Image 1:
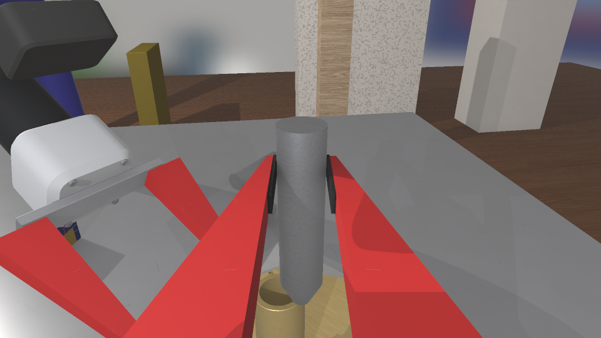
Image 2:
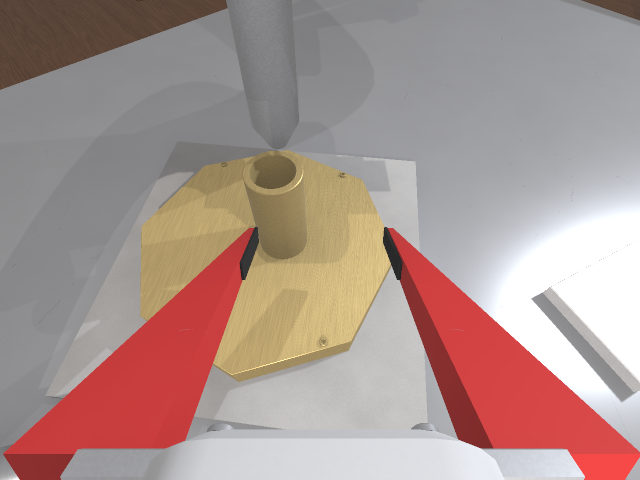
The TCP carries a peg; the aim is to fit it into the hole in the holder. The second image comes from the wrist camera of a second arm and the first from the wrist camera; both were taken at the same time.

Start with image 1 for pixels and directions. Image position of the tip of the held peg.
[301, 298]
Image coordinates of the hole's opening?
[279, 290]
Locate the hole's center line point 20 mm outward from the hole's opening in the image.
[278, 263]
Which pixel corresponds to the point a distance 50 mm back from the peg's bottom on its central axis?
[301, 223]
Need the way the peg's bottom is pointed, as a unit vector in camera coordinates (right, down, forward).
[0.00, 0.90, 0.44]
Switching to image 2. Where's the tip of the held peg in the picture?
[278, 142]
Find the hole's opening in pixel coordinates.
[272, 171]
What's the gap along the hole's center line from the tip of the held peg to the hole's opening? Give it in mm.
3.9 mm
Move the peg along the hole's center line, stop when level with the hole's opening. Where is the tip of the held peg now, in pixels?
[278, 148]
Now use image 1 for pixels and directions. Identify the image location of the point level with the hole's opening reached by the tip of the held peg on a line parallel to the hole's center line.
[301, 304]
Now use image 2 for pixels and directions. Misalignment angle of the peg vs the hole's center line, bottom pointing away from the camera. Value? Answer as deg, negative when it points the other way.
0.0
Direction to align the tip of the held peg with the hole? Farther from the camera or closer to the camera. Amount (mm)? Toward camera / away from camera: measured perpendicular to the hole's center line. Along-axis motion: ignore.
Closer, 15.9 mm
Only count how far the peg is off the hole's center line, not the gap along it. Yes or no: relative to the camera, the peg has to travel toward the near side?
Yes
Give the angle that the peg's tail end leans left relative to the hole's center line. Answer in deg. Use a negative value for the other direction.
0.0
